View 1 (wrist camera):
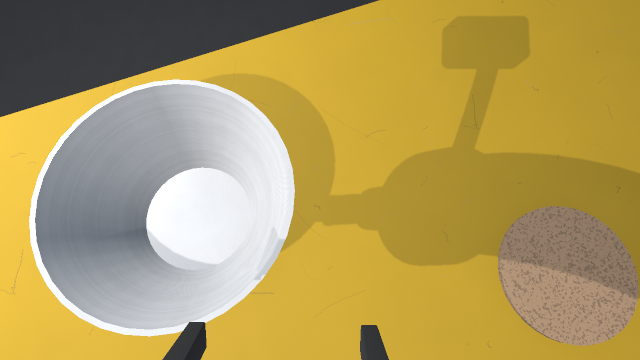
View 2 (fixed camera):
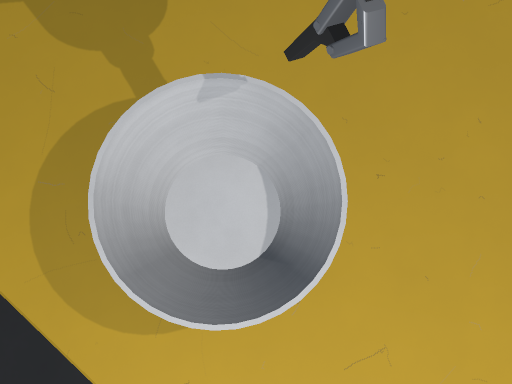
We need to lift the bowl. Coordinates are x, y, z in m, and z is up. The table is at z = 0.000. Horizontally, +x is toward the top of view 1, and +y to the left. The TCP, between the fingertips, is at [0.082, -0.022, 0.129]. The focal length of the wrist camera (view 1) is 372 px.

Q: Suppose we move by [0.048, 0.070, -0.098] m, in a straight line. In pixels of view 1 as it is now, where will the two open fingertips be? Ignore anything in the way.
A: [155, 248] and [246, 249]

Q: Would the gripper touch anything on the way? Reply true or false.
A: true
